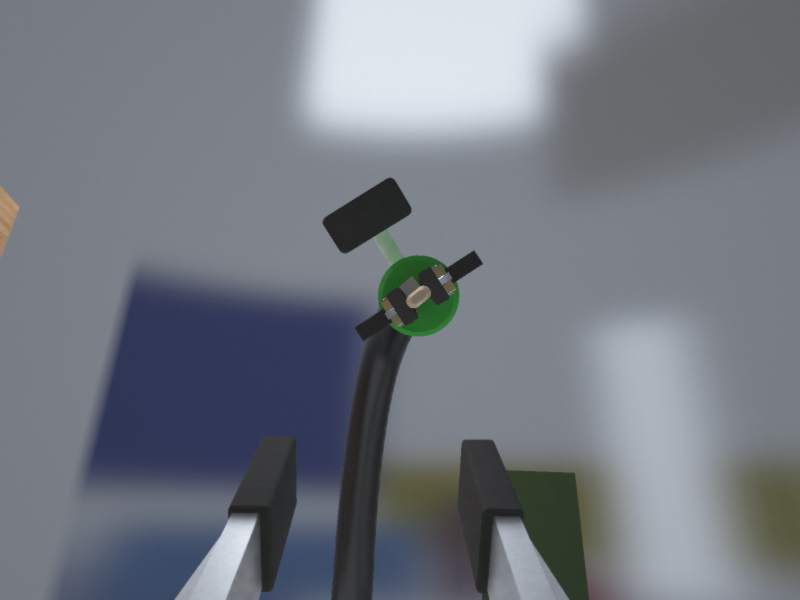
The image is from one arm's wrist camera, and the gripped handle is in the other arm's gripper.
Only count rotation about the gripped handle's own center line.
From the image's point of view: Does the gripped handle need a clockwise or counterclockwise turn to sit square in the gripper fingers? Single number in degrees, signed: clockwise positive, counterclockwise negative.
6

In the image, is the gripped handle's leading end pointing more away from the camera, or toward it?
toward

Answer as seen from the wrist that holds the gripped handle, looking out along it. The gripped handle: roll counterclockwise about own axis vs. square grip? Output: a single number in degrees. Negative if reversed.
-6

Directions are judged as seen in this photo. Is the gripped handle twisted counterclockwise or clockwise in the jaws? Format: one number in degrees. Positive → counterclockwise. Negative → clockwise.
6

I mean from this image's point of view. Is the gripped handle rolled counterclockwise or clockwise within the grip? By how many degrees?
counterclockwise, 6°
